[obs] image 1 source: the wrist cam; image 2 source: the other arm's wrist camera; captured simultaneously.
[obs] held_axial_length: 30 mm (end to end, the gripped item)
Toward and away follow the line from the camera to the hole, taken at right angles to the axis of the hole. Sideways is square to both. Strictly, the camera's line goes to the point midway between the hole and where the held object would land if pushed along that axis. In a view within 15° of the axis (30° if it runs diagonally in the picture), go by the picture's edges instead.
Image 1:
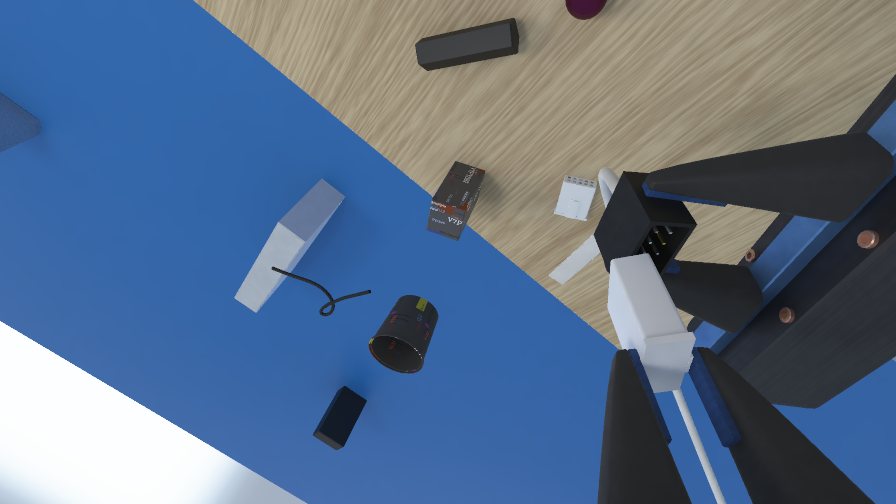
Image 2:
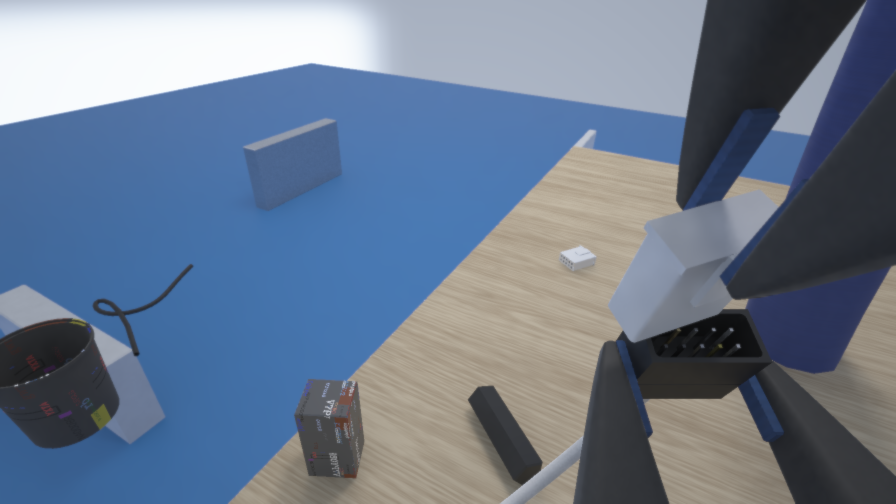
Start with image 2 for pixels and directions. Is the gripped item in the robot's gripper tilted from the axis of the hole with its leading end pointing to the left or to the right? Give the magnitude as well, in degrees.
0.0°
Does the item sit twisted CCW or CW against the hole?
It sits twisted 18.8° CCW.
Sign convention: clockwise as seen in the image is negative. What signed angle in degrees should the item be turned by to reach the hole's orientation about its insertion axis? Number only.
-18.8
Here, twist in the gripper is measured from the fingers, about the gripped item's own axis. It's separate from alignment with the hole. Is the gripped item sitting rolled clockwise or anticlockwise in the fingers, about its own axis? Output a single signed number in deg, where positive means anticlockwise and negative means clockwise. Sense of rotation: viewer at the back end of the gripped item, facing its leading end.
12.6
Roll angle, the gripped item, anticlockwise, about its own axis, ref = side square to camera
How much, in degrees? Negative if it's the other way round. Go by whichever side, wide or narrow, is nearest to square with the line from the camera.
-27.6
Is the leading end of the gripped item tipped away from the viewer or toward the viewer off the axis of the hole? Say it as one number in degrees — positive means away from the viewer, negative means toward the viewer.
0.0
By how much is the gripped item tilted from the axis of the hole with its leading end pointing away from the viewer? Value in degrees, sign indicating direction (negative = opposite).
0.0
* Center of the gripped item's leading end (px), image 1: (626, 282)
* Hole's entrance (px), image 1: (652, 257)
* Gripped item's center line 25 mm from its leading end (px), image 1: (657, 353)
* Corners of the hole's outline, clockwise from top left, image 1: (652, 225), (691, 227), (652, 284), (618, 283)
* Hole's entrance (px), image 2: (702, 334)
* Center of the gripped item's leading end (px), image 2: (662, 308)
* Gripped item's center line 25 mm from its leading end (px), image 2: (713, 242)
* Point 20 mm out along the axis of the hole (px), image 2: (748, 288)
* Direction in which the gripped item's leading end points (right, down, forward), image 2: [0.00, 0.60, 0.80]
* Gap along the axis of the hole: 2.7 mm
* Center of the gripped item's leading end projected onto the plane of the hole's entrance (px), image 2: (658, 314)
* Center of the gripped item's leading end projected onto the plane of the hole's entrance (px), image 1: (624, 275)
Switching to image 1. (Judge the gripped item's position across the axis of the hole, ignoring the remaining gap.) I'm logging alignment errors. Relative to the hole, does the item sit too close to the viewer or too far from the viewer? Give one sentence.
It sits too far from the viewer.
